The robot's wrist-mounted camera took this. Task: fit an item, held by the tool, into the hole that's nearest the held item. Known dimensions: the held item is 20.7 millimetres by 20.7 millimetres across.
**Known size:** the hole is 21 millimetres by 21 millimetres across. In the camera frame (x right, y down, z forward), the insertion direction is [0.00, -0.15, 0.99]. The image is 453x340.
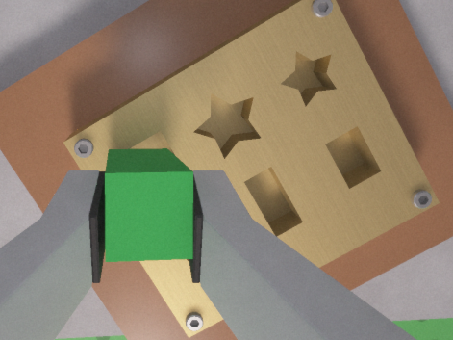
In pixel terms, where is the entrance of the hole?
(150, 169)
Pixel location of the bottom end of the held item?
(138, 178)
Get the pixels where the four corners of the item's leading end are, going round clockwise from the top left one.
(108, 149), (167, 148), (167, 206), (108, 208)
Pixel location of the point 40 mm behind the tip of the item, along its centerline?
(147, 208)
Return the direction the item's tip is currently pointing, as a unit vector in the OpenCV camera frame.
[-0.08, -0.02, 1.00]
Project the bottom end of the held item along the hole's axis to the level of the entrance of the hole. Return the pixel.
(138, 174)
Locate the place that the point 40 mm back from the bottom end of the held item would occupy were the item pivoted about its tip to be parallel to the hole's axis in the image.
(135, 228)
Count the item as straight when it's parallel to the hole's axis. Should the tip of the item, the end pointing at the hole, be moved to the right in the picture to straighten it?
Yes
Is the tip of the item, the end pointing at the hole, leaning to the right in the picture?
No
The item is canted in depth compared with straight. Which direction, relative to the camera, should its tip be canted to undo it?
Toward the camera
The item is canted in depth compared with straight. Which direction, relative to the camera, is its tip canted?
Away from the camera
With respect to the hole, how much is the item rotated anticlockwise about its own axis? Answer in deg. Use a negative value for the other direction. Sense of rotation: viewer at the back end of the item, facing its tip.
-31
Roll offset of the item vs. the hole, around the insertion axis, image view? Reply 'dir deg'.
cw 31
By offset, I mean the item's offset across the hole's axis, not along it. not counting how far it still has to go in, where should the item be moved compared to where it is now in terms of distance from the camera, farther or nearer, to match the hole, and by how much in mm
nearer, 1.8 mm
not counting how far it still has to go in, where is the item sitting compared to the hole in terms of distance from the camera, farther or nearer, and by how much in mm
farther, 1.8 mm
